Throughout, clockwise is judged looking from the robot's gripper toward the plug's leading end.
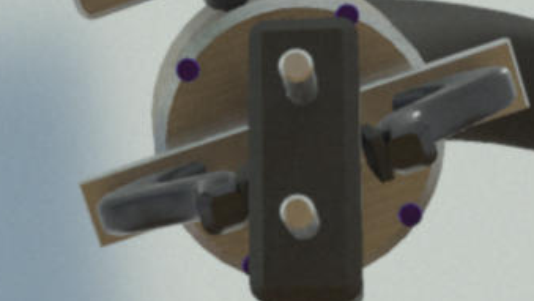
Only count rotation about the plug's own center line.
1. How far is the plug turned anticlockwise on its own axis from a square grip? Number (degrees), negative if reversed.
17
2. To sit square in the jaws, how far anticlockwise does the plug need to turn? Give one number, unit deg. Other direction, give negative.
-17
